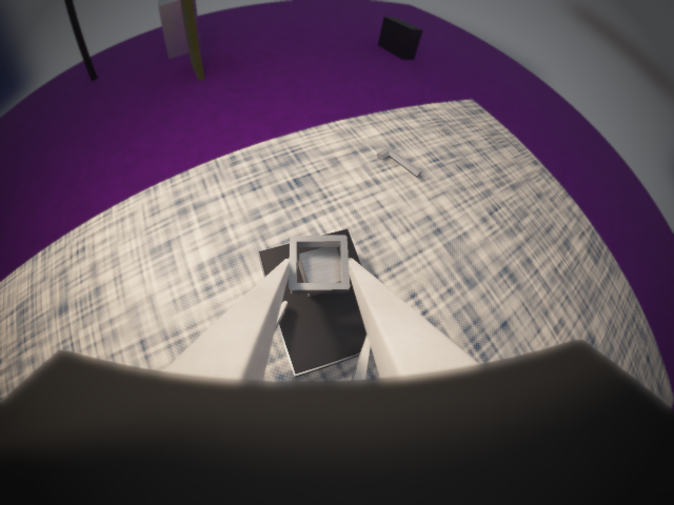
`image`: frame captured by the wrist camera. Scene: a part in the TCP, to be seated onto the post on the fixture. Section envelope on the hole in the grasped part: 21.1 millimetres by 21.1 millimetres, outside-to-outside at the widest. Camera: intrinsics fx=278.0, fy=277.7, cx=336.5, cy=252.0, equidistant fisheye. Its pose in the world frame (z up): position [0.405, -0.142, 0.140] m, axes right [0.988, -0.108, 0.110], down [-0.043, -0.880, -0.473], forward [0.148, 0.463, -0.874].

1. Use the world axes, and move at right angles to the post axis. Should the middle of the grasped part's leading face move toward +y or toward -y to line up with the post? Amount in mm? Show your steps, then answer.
Move to the right ≈ 2.0 mm, along [0.93, -0.37, -0.08]
Move away from the viewer ≈ 2.1 mm, along [0.38, 0.92, 0.11]
y: 2.0 × -0.37 + 2.1 × 0.92 = 1.2 mm
Answer: 1.2 mm +y
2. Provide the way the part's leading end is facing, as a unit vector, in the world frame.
[0.06, 0.05, -1.00]
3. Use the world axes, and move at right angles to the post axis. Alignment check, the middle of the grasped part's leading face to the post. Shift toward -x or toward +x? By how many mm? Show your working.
Move to the right ≈ 2.0 mm, along [0.93, -0.37, -0.08]
Move away from the viewer ≈ 2.1 mm, along [0.38, 0.92, 0.11]
x: 2.0 × 0.93 + 2.1 × 0.38 = 2.7 mm
Answer: 2.7 mm +x
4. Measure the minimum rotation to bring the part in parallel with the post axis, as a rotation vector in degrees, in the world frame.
[5, 5, 1]
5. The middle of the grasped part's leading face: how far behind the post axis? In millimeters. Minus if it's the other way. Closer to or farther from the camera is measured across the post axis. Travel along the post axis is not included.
-2.1
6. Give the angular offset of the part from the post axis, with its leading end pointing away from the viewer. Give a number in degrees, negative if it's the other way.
-3
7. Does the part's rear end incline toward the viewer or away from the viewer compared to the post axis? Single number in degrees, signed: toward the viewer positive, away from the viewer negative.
-3
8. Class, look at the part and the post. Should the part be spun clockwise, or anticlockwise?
anticlockwise
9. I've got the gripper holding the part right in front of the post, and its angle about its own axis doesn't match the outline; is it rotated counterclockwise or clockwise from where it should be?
It's rotated 17° clockwise from where it should be.
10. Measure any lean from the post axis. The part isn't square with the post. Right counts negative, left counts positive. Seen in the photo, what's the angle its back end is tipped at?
7°
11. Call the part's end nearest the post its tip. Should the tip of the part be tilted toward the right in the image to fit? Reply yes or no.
no
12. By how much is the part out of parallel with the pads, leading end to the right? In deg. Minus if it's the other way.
0
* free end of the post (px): x=323, y=266
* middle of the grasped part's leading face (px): x=318, y=266
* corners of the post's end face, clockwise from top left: x=299, y=253, x=335, y=244, x=347, y=278, x=310, y=289
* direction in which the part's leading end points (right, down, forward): [-0.05, 0.43, 0.90]
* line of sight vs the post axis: 19°
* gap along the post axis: 3.4 mm
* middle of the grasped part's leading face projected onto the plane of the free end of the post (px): x=318, y=268
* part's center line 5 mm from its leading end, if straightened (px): x=319, y=263
